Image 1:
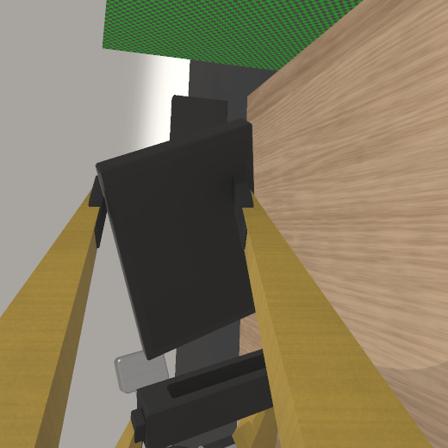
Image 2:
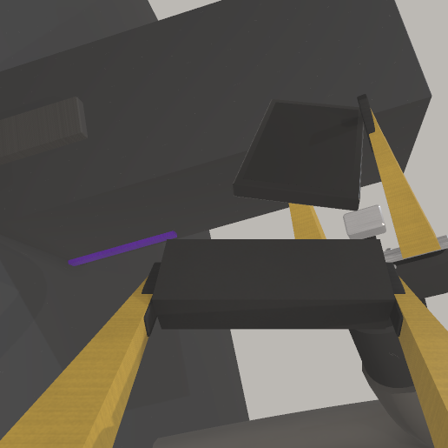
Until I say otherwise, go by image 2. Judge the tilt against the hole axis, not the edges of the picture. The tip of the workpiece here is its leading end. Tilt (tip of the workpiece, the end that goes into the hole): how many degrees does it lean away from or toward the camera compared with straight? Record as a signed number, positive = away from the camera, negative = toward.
-3.9°
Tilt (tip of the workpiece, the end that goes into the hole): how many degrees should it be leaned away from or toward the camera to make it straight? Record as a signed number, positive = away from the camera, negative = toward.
3.9°
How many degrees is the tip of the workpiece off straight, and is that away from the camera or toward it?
3.9°, toward the camera
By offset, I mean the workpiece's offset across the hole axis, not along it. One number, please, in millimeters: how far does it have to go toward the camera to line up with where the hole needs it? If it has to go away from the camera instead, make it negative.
+4 mm
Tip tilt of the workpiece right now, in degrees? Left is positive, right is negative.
+10.0°
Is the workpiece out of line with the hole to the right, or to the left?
right
